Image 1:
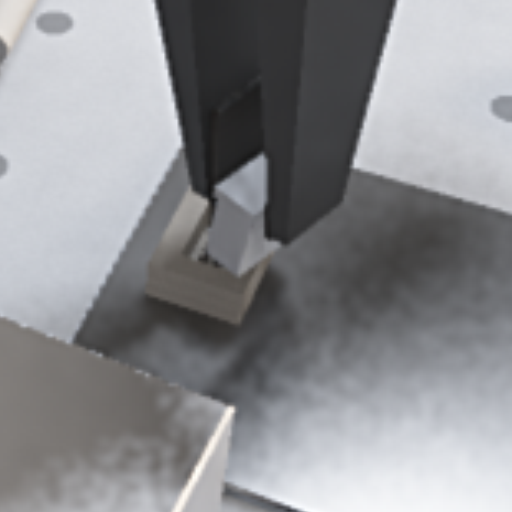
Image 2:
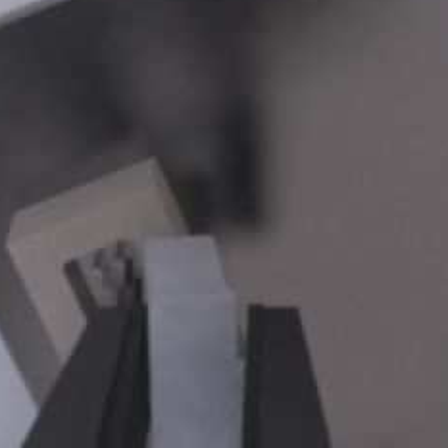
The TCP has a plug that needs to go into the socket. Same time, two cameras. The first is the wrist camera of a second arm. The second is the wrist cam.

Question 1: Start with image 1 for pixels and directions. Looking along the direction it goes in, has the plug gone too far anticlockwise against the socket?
No
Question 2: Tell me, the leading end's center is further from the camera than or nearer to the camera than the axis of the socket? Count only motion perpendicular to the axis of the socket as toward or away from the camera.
nearer
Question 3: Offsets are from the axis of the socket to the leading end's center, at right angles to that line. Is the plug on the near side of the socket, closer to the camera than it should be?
Yes
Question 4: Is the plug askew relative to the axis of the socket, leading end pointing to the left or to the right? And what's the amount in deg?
left, 5 deg
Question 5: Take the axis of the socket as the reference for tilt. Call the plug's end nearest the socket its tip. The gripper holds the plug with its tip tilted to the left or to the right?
The tip is tilted to the left.
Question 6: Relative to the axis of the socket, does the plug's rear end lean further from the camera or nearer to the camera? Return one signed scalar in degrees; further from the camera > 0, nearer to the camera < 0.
-1
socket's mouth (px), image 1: (219, 230)
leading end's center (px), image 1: (250, 242)
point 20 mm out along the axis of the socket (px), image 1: (230, 145)
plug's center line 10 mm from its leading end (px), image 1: (262, 202)
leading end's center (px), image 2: (179, 305)
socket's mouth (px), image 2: (125, 314)
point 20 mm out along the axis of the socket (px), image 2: (116, 429)
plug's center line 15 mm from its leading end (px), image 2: (193, 382)
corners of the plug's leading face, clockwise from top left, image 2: (141, 238), (214, 233), (216, 371), (145, 377)
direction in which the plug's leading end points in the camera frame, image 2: [-0.16, -0.16, 0.97]
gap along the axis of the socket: 1 mm
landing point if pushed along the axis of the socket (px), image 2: (179, 302)
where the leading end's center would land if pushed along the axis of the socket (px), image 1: (250, 245)
